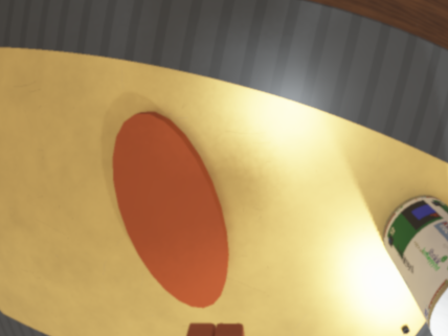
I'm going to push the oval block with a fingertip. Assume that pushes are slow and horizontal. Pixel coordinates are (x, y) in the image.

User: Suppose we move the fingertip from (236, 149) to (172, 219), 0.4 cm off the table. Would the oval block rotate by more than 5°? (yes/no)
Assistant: no
